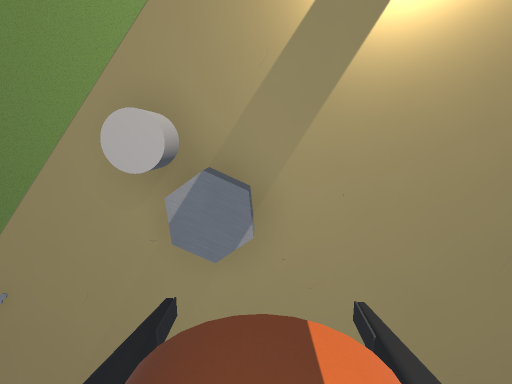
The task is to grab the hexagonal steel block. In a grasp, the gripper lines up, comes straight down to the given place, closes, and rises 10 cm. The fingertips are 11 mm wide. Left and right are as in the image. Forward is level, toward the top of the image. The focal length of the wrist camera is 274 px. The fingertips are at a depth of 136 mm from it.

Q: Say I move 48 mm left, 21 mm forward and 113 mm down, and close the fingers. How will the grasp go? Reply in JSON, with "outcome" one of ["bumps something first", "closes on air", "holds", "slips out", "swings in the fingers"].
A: {"outcome": "holds"}
